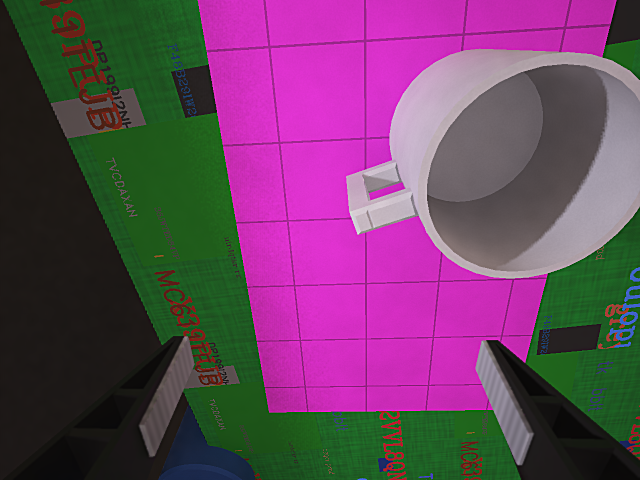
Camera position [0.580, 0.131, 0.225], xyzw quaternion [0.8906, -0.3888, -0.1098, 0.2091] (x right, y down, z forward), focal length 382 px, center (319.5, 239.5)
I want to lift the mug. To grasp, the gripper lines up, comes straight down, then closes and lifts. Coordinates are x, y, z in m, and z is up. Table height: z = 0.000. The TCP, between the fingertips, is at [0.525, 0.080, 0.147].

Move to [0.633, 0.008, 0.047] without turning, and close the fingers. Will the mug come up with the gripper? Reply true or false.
true
